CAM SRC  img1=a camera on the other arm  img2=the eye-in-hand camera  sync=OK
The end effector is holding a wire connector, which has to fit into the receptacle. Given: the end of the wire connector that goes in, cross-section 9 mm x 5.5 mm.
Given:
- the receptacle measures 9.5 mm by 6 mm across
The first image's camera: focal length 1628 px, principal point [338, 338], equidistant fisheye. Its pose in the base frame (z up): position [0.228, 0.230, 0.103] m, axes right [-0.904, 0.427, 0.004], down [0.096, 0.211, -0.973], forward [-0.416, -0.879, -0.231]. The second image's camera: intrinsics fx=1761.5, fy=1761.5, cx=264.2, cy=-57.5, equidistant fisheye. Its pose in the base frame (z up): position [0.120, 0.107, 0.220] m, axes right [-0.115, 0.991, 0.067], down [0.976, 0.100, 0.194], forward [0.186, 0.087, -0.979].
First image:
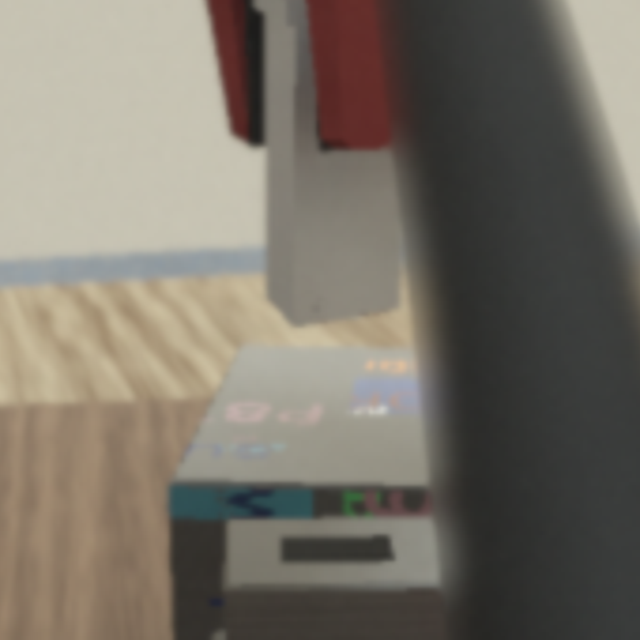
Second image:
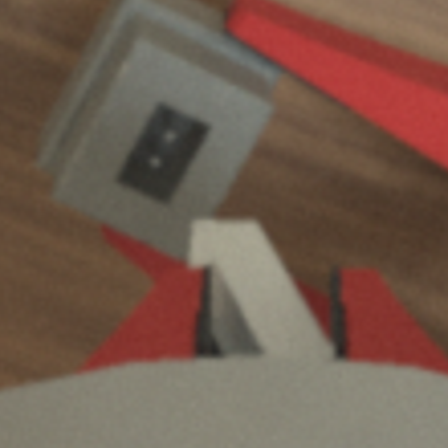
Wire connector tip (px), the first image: [332, 306]
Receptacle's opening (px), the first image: [336, 549]
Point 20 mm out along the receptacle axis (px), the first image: [337, 318]
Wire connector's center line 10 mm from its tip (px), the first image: [334, 185]
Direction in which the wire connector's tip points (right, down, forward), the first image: [-0.02, 0.90, 0.44]
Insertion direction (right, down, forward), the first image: [0.00, 0.97, 0.25]
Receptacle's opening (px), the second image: [163, 154]
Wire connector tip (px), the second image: [217, 265]
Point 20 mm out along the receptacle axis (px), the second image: [170, 226]
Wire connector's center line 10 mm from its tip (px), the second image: [246, 320]
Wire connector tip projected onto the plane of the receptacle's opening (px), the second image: [204, 181]
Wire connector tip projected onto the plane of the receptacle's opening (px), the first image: [331, 572]
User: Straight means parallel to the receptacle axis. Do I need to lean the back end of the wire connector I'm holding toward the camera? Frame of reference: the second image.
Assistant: Yes.
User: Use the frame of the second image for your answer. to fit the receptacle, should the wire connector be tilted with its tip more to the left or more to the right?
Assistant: right
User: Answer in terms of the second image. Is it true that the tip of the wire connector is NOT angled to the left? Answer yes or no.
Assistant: no
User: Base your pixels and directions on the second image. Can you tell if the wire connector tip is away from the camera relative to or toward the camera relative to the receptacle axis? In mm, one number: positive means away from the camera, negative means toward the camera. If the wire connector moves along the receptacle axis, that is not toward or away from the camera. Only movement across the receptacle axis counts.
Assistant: 3
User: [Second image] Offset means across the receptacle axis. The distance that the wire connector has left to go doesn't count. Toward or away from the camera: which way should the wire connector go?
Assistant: Toward the camera
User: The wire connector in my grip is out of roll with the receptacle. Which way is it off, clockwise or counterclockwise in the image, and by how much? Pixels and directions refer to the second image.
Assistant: Counterclockwise, by 21°.
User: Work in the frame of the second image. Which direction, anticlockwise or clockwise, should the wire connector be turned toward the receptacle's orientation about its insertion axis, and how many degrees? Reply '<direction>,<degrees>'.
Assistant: clockwise,21
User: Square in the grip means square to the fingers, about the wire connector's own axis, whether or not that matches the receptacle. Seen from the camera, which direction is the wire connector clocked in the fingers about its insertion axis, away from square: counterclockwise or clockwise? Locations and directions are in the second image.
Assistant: clockwise
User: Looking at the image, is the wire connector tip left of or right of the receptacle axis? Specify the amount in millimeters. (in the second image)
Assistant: Right, 4 mm
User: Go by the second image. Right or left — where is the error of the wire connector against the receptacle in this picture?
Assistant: Right
